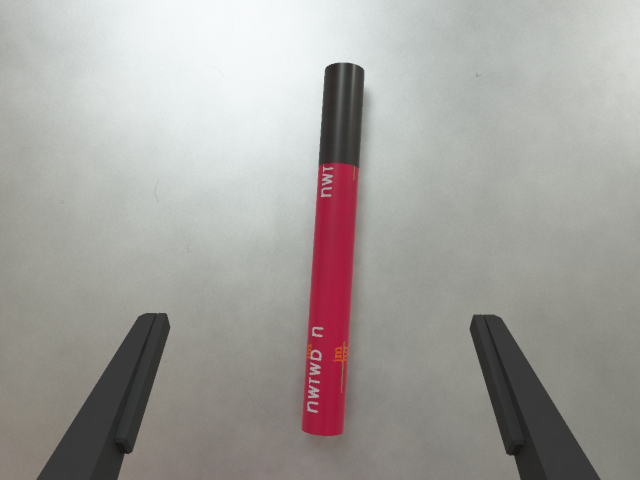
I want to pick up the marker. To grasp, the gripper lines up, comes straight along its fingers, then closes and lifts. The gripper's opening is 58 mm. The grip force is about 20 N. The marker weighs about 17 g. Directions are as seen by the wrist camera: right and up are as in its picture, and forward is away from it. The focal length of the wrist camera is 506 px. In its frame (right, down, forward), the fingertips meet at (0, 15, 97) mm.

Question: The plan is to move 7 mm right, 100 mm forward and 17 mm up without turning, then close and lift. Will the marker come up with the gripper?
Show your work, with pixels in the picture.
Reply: Open fingertips: (262, 235) and (411, 235)
Their height above the table: 8 mm
Way in: clear.
The fingers overlap it by 13 mm from their tips.
Width at the pads: 15 mm
Once gripped, the pads press on it about 5° from head-on.
Weight: about 17 g
Center of mass: (334, 242)
The pads can hold that.
Answer: Yes
